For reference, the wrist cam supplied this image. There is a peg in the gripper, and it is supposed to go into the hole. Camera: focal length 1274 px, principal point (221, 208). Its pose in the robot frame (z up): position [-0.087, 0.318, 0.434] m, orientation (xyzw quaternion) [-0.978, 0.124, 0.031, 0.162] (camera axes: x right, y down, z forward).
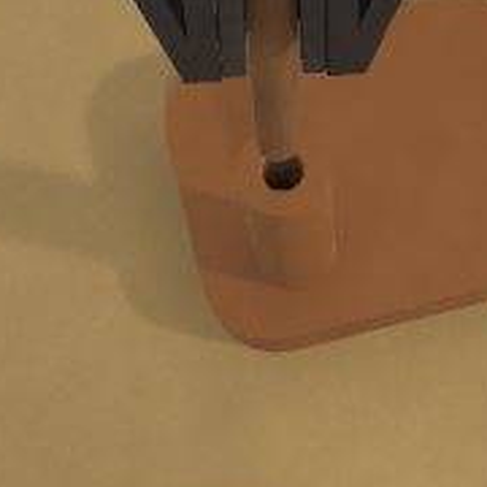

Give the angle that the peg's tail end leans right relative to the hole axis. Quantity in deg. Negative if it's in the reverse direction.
2

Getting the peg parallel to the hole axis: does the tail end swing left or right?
left

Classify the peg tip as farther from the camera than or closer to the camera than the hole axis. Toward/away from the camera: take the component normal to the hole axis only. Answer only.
farther

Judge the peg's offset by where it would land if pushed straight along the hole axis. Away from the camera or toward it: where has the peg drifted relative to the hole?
Away from it

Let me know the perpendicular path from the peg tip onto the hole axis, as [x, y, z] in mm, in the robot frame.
[-0.1, -0.6, 0.0]

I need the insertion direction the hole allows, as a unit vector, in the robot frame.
[0.00, 0.00, -1.00]

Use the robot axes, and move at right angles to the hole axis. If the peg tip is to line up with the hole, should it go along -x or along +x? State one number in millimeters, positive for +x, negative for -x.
-0.1

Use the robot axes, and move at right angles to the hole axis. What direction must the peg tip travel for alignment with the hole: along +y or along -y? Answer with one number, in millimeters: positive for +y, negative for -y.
-0.6
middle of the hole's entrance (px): (282, 170)
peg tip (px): (278, 142)
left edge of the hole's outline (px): (261, 174)
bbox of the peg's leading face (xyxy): [257, 122, 298, 161]
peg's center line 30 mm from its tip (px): (272, 21)
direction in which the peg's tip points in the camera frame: [0.06, 0.31, 0.95]
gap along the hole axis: 7.6 mm
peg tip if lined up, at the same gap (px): (278, 147)
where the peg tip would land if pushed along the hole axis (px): (282, 165)
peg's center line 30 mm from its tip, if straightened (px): (258, 21)
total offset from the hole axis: 0.6 mm
